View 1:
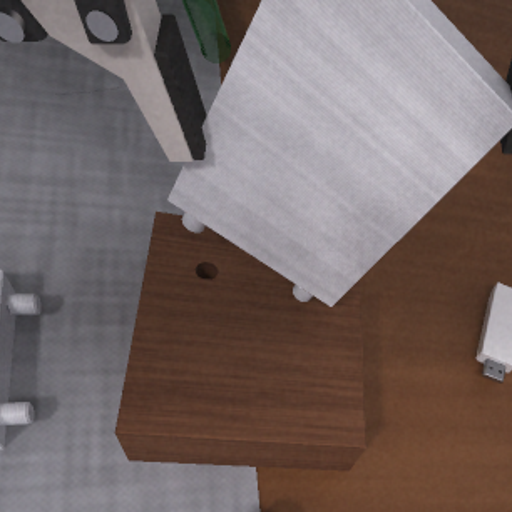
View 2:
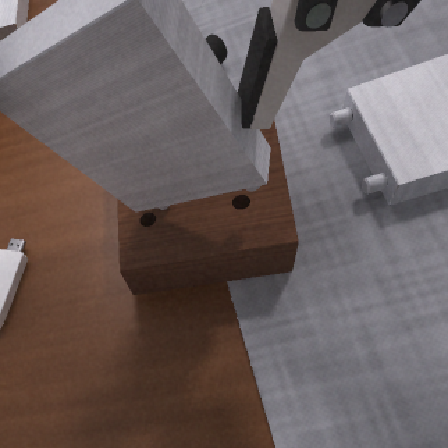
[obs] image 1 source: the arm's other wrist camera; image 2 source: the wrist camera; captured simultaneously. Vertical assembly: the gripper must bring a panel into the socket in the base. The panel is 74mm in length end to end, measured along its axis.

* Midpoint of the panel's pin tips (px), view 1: (248, 261)
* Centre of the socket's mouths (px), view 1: (266, 279)
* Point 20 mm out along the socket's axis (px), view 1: (273, 230)
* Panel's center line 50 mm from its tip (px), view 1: (352, 118)
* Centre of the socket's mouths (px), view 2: (193, 211)
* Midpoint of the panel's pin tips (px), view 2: (206, 194)
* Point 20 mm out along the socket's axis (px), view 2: (186, 173)
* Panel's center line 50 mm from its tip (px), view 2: (117, 101)
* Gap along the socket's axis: 7.1 mm
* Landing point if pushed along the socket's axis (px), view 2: (208, 206)
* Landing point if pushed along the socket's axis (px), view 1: (247, 278)
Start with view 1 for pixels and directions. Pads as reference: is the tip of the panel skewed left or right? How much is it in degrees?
Left, 37 deg
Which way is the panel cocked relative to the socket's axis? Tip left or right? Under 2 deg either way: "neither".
Left
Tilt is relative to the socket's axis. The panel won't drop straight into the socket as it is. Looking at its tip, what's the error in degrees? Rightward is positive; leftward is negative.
-22°
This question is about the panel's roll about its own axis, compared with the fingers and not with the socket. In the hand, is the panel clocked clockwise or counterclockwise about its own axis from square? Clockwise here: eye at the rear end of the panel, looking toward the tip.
Clockwise
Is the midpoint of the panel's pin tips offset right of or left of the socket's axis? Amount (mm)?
Left, 5.5 mm
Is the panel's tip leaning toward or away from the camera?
It's leaning toward the camera.
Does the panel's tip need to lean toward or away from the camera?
It needs to lean away from the camera.
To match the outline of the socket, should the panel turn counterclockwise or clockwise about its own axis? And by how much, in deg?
Counterclockwise, 14 deg
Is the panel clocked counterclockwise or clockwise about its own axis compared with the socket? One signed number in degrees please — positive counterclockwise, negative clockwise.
-14
